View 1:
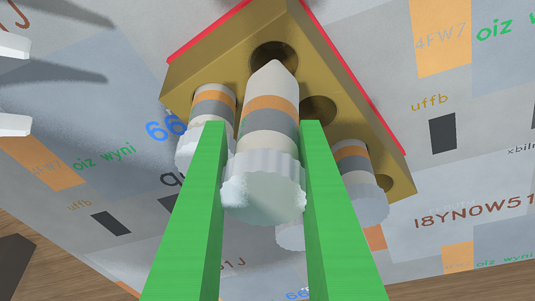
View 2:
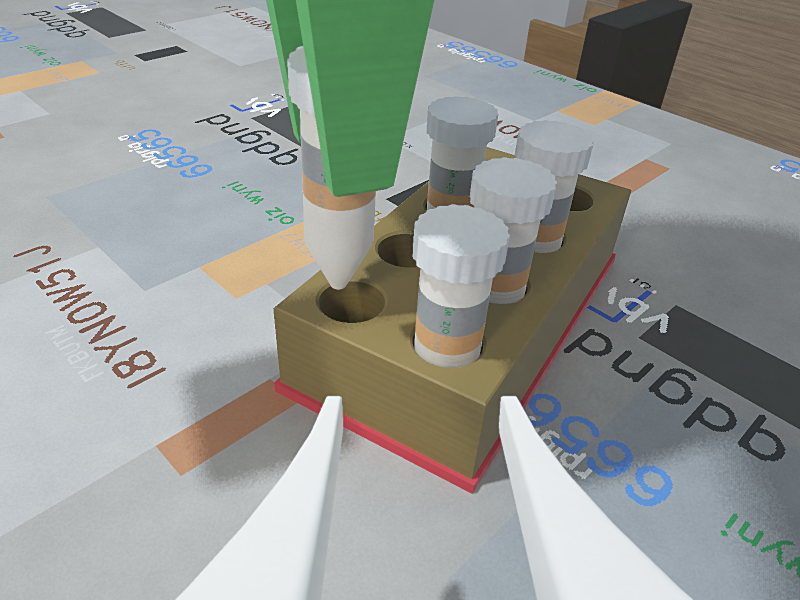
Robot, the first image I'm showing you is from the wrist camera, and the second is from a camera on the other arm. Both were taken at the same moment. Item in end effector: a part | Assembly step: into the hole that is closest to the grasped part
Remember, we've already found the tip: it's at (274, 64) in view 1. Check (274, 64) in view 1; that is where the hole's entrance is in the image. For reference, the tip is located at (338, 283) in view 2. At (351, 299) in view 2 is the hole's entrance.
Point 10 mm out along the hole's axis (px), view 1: (275, 78)
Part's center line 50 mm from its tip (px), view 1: (266, 154)
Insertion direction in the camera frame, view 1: [-0.01, -0.70, 0.71]
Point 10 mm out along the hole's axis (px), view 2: (351, 272)
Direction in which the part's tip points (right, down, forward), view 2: [-0.07, 0.73, 0.68]
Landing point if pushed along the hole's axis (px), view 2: (338, 302)
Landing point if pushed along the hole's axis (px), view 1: (274, 55)

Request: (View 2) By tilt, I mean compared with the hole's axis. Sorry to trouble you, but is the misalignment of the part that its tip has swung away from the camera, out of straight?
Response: Yes

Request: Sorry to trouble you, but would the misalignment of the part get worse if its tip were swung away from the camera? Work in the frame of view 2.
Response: Yes

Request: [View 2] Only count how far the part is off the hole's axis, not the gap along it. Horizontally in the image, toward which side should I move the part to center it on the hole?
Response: The right.

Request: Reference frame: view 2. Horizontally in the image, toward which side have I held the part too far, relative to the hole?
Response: The left.

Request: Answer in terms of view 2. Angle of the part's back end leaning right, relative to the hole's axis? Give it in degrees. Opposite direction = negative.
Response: 1

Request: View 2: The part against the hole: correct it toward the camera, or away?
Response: away

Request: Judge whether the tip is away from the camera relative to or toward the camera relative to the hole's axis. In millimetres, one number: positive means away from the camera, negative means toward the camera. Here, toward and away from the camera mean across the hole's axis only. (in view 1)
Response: -4.2

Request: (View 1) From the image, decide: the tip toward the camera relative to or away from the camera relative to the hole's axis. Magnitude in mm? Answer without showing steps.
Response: Toward, 4.2 mm

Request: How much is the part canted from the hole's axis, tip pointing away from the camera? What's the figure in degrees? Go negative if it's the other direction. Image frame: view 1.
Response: 0

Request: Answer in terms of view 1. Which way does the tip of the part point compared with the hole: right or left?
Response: Right

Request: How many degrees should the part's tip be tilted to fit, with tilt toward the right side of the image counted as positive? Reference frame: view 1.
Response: -4°

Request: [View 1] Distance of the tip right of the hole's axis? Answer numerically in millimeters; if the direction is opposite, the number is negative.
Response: 0.3
